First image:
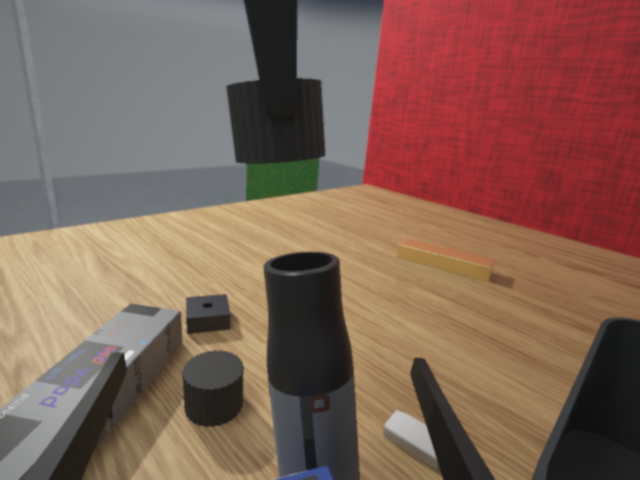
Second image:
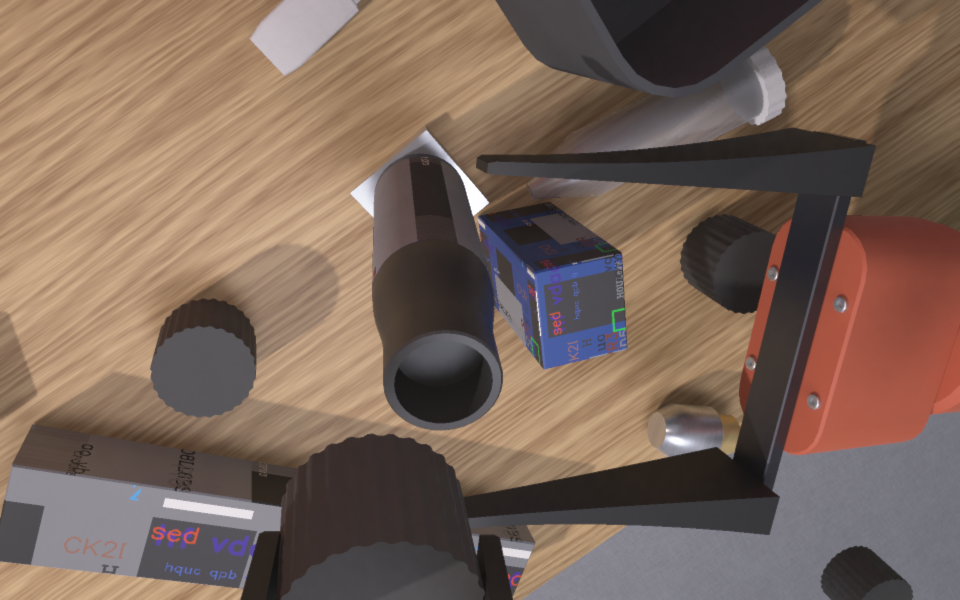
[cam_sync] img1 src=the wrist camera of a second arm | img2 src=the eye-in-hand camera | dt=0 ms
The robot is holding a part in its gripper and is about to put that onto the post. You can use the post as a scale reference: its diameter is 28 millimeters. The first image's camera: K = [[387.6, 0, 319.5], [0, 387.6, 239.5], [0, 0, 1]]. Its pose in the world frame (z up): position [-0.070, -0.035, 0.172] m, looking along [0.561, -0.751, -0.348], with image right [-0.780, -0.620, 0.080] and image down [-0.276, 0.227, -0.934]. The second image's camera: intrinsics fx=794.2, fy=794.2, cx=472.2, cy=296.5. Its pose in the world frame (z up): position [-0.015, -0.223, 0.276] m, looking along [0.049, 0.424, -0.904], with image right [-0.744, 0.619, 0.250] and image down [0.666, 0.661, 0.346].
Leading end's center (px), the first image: (281, 158)
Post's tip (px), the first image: (301, 261)
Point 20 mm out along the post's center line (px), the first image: (296, 207)
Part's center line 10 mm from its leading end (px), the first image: (278, 131)
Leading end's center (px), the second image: (373, 505)
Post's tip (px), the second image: (443, 383)
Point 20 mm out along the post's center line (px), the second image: (450, 437)
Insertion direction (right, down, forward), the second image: [-0.10, -0.47, 0.88]
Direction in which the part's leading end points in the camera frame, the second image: [-0.17, -0.47, 0.87]
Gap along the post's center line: 36.9 mm
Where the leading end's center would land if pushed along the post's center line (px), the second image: (374, 394)
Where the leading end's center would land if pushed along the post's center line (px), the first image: (289, 251)

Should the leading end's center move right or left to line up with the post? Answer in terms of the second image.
Right

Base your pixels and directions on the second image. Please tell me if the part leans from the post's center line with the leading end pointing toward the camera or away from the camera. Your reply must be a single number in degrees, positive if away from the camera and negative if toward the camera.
0

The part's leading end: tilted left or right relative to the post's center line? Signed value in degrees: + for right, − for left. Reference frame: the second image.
-4

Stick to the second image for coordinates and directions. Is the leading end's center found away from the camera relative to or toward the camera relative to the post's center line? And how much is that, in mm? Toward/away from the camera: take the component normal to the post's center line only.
Away, 1.7 mm

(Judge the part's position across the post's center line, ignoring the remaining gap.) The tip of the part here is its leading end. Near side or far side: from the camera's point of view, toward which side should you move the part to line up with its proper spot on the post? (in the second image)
Near side
